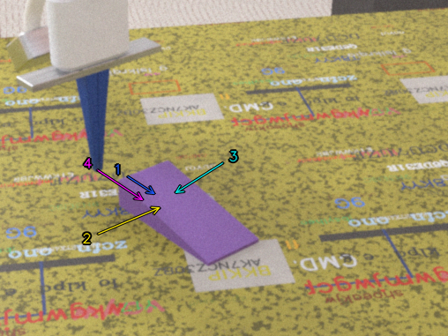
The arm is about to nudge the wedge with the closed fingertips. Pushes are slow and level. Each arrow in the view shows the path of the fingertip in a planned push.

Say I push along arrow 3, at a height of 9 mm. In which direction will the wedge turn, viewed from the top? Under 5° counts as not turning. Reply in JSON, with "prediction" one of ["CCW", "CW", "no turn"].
{"prediction": "CCW"}
